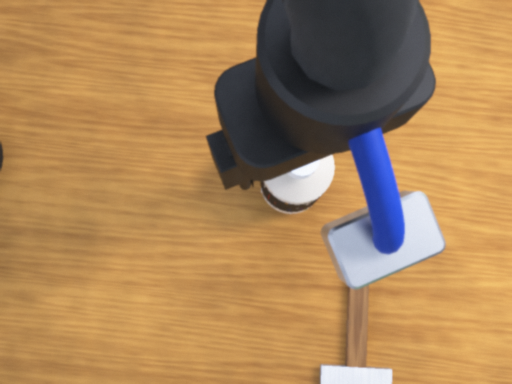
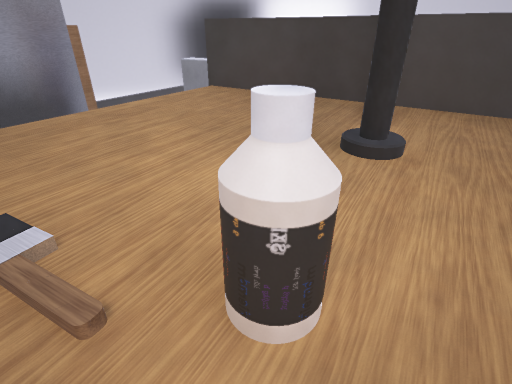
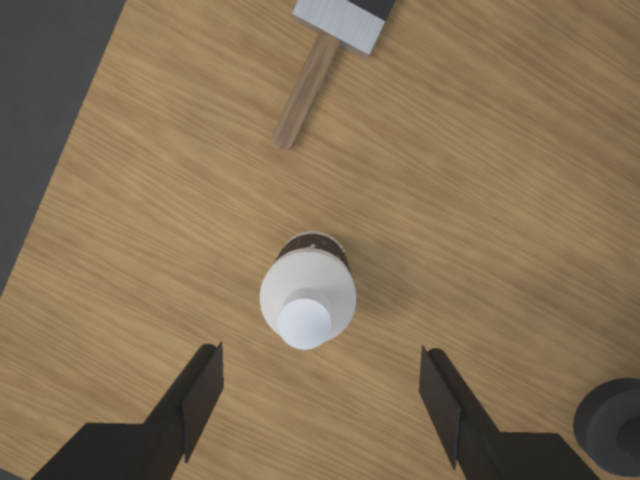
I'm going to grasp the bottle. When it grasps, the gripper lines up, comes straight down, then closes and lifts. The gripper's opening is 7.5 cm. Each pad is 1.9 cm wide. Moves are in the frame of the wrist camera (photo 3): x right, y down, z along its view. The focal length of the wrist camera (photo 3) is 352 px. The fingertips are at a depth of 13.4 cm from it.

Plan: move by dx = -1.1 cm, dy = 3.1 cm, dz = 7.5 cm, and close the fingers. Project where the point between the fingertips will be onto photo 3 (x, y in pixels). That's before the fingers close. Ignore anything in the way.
(301, 372)

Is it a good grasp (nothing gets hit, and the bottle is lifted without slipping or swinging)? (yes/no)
no
